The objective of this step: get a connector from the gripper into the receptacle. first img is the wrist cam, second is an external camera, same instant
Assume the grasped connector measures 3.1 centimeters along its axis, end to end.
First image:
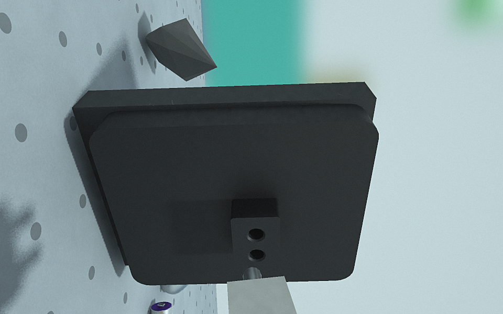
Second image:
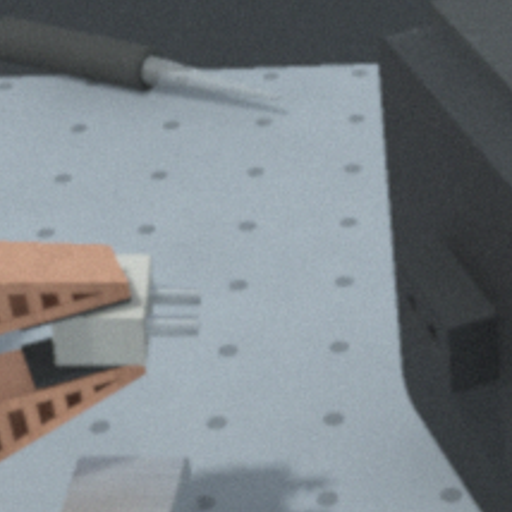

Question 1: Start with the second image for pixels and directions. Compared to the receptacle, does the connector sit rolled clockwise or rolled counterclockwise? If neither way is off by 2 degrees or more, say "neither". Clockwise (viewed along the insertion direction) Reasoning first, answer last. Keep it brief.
Across its tip, its midline runs from (199, 301) to (200, 317)
Matched to the receptacle, that would run from (199, 301) to (200, 317)
So it's rolled about 0°
Answer: neither

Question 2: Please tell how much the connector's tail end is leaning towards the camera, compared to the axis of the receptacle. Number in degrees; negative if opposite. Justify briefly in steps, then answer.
If it were straight, the connector would be seen about 81° from end-on
It's seen about 93° from end-on
Its tail end leans 93 - 81 = 12° away from the camera, so its tip points towards the camera
Answer: -12

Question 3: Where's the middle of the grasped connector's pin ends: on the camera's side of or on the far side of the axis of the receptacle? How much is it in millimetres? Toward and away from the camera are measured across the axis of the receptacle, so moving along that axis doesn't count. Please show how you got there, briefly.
The second image: tip at (199, 309), receptacle at (422, 323)
The first image: tip at (253, 295), receptacle at (256, 245)
Let g be the gap along the axis, d the offset away from the second image's camera, and s the offset downward in the second image
s ≈ -16.4 mm
In the second image it looks 48.0 mm out along the axis: 0.96 g + 0.27 d + 0.01 s = 48.0
In the first image it looks 12.7 mm out along the axis: 0.73 g - 0.54 d + 0.42 s = 12.7
Solving: g = 43.7 mm, d = 22.9 mm
Answer: 22.9 mm to the far side

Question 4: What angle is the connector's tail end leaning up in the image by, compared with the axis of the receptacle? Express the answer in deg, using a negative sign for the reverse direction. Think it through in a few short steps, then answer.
Tip at (199, 309)
10 mm back along its center line: (155, 309)
If it were straight, that would be at (157, 321)
The difference has a component of 12.4 px up in the image
At about 4.44 px/mm, that's 12.4 / 4.44 = 2.8 mm
Its tail end leans asin(2.8 / 10) = 16° that way, so its tip points down in the image
Answer: +16

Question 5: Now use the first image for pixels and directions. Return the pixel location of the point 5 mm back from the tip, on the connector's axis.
(255, 307)

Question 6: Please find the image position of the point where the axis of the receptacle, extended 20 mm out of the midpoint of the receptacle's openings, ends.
(257, 287)

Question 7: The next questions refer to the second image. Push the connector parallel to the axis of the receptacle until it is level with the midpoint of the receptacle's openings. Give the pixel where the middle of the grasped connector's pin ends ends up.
(377, 261)

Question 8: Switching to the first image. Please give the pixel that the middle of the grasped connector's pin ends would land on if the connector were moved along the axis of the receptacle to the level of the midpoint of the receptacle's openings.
(251, 192)

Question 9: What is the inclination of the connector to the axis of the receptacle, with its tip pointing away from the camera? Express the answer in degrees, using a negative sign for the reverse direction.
+19
